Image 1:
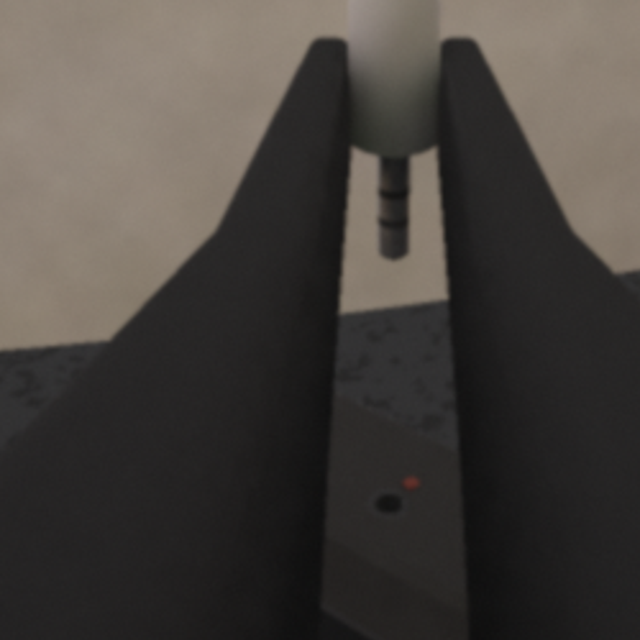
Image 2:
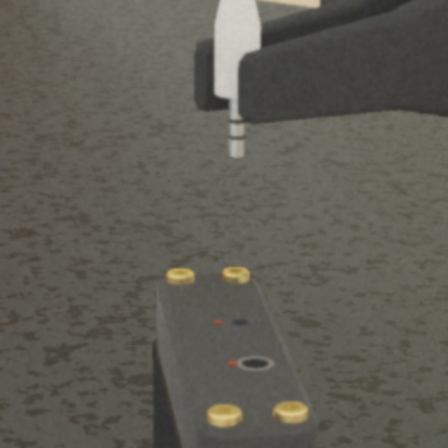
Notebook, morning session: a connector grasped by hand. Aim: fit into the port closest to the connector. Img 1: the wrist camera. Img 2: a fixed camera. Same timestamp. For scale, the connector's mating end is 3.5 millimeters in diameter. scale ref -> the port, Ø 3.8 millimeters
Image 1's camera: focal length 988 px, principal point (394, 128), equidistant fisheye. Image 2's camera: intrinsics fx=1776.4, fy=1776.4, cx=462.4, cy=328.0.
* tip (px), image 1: (393, 255)
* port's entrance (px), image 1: (389, 503)
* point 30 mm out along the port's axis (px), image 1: (388, 316)
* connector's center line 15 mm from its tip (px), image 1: (394, 130)
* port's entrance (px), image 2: (239, 322)
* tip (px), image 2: (237, 157)
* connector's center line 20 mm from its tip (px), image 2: (237, 65)
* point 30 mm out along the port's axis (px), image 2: (241, 192)
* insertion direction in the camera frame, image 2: [-0.06, 0.93, 0.35]
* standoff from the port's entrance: 38 mm
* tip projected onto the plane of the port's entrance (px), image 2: (235, 322)
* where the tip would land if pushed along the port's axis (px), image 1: (393, 499)

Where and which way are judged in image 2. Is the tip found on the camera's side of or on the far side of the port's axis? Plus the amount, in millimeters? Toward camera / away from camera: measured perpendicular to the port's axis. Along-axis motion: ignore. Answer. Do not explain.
0 mm
